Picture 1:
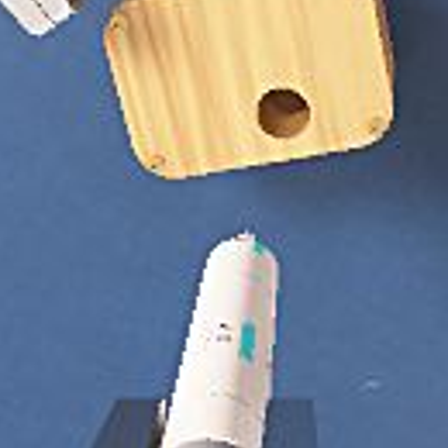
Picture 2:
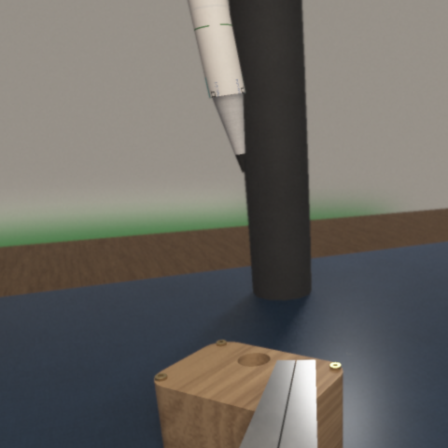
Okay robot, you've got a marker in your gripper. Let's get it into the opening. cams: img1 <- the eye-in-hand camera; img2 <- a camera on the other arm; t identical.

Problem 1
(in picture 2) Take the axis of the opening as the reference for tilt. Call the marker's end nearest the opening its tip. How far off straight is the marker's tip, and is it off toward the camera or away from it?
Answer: 2°, away from the camera
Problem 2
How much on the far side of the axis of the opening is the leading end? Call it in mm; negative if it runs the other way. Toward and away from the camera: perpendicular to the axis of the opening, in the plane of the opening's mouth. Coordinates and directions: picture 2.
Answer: 0.9
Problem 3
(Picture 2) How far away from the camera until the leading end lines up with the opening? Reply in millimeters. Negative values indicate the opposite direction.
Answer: -0.9
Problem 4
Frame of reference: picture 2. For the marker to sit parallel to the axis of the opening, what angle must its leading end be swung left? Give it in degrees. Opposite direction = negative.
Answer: 8
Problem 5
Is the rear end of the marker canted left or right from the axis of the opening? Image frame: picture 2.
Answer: left
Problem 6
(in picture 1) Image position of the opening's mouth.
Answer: (283, 113)
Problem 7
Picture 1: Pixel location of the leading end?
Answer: (248, 233)
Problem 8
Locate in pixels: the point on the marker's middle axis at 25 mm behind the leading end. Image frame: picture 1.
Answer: (243, 265)
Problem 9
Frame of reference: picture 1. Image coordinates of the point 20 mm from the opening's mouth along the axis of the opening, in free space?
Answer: (276, 135)
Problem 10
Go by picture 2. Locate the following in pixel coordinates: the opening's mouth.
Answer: (254, 359)
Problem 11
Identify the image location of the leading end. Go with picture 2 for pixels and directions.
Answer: (243, 172)
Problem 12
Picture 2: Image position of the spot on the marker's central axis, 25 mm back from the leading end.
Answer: (230, 109)
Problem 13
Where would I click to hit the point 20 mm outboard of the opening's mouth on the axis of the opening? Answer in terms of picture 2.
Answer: (251, 320)
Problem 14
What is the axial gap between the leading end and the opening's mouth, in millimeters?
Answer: 86.6 mm
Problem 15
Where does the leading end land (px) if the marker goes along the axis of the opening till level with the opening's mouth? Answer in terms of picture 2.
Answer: (256, 358)
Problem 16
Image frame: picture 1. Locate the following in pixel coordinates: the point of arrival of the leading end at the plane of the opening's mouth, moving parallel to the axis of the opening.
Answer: (283, 118)
